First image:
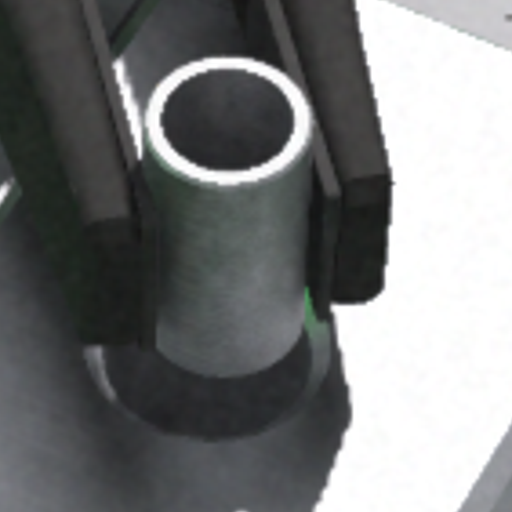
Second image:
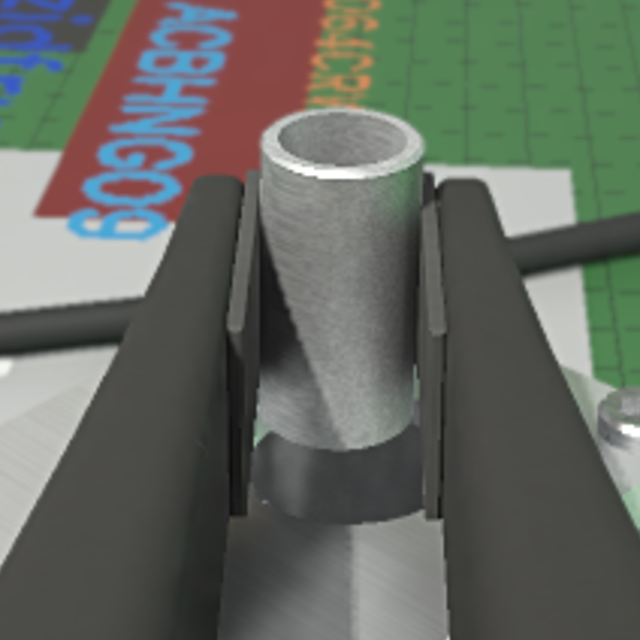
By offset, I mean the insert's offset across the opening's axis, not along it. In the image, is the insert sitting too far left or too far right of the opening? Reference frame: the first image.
Right

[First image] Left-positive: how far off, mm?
-1.1 mm

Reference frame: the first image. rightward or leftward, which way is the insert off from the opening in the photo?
rightward
